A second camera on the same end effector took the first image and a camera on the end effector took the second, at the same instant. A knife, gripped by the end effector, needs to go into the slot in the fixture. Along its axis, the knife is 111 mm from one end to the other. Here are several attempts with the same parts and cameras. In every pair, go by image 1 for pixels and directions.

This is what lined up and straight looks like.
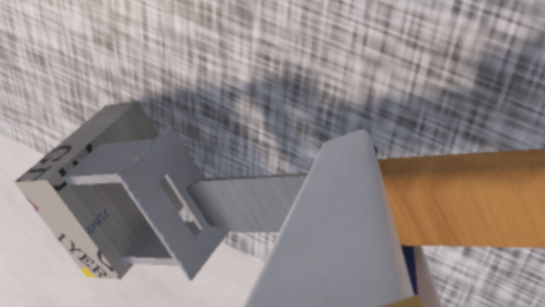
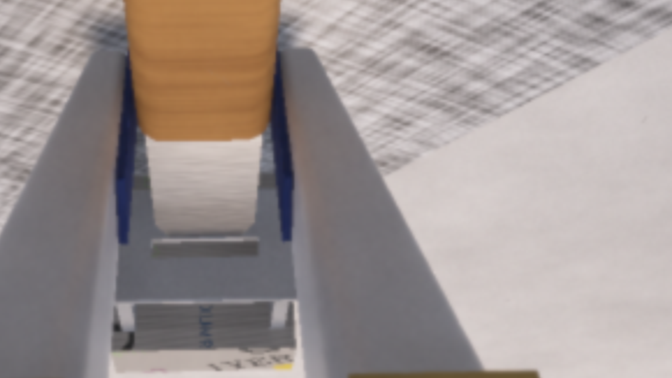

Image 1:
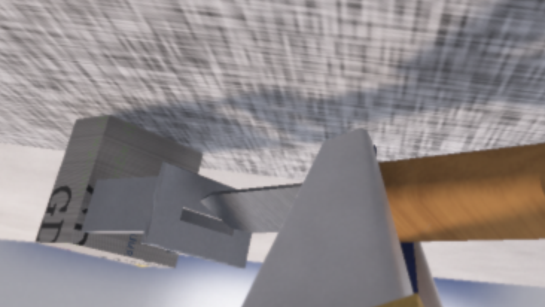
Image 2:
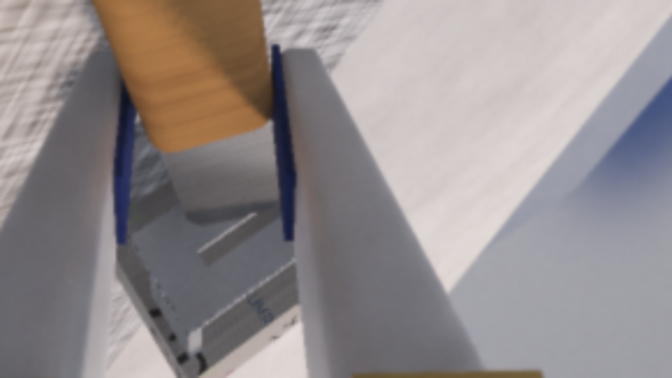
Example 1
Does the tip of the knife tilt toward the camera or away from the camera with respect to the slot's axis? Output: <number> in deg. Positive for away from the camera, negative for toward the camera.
6.7
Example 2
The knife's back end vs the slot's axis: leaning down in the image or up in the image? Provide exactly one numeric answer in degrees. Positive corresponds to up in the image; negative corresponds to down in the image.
1.8
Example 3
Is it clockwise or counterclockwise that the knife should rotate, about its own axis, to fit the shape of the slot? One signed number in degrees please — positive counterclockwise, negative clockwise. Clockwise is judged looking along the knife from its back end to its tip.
20.5
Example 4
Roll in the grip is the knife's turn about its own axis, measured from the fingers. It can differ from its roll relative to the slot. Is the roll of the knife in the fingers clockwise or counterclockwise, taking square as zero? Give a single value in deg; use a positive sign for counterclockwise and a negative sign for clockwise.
12.7
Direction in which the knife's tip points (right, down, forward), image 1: [-0.77, 0.20, 0.60]
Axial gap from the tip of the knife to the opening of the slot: 3.4 mm
